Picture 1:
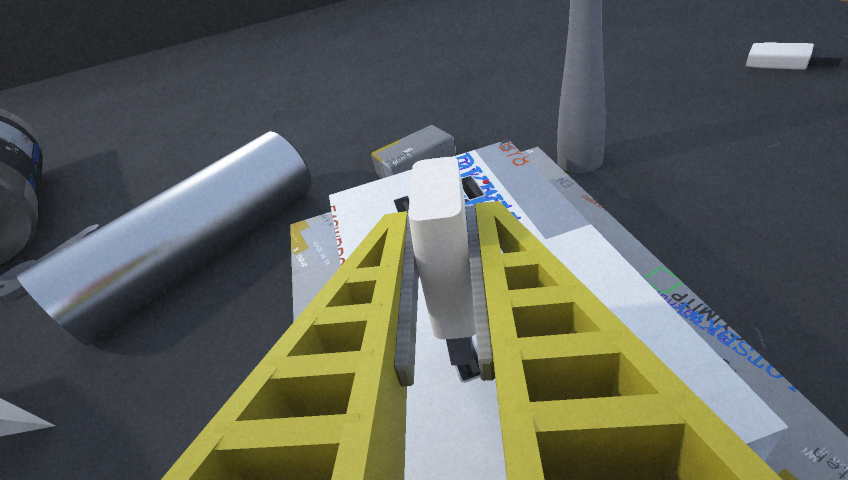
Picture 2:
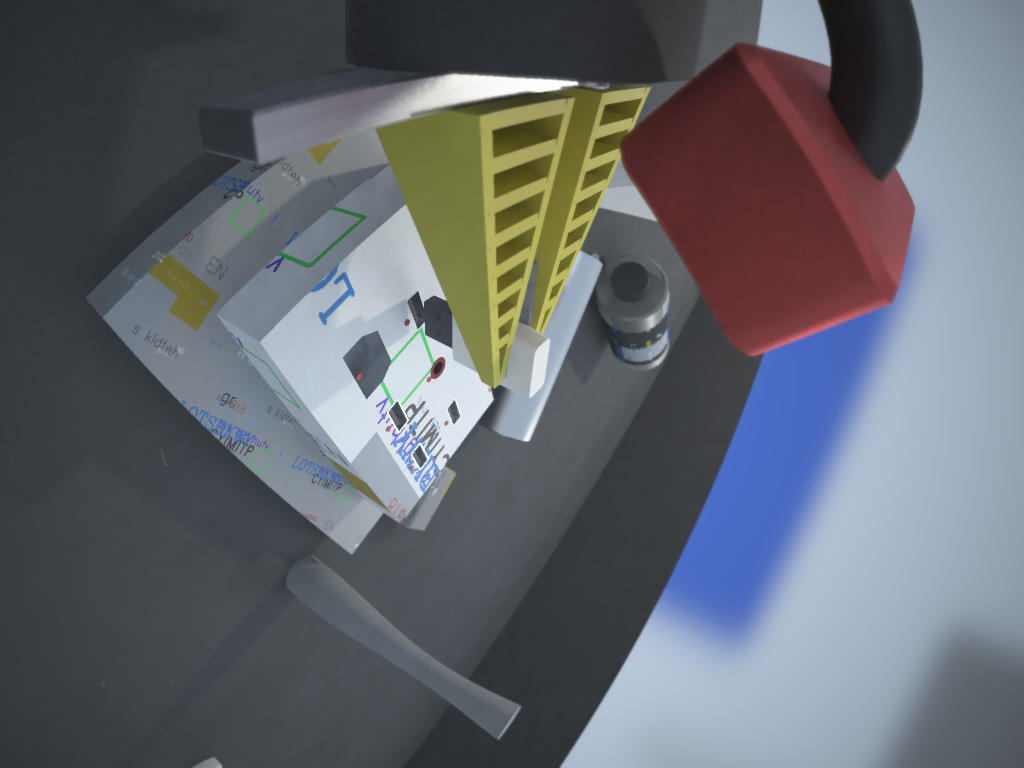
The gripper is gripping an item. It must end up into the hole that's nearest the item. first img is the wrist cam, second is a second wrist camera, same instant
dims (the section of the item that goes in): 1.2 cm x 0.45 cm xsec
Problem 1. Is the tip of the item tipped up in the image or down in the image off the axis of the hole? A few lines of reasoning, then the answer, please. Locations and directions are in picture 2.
Tip at (429, 315)
30 mm back along its center line: (514, 356)
If it were straight, that would be at (516, 352)
The difference has a component of 4.1 px down in the image
At about 3.78 px/mm, that's 4.1 / 3.78 = 1.1 mm
Its rear end leans asin(1.1 / 30) = 2° that way, so its tip points up in the image
Final answer: Up

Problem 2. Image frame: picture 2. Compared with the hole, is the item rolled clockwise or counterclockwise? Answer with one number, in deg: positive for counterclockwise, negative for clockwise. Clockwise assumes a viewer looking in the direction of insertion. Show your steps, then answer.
Across its tip, its midline runs from (428, 297) to (429, 331)
Matched to the hole, that would run from (424, 301) to (433, 328)
So it's rolled about 16° clockwise
Final answer: -16
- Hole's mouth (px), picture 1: (464, 352)
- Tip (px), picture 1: (461, 340)
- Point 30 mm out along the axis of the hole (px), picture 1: (440, 249)
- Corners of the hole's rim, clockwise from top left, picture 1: (444, 334), (465, 327), (485, 373), (462, 381)
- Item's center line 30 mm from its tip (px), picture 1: (441, 226)
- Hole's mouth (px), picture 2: (417, 310)
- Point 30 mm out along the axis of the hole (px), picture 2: (502, 346)
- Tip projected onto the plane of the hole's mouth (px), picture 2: (417, 310)
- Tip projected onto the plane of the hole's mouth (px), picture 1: (464, 352)

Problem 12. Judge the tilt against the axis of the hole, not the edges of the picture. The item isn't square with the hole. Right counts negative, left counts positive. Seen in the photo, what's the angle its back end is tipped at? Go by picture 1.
-2°
